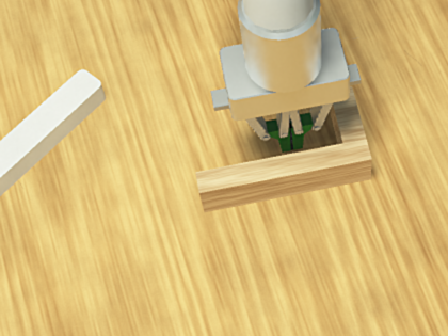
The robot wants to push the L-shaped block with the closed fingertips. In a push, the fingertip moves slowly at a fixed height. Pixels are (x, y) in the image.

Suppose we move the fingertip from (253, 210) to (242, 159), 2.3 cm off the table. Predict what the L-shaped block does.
It slides, and turns clockwise by about 25° (seen from above).
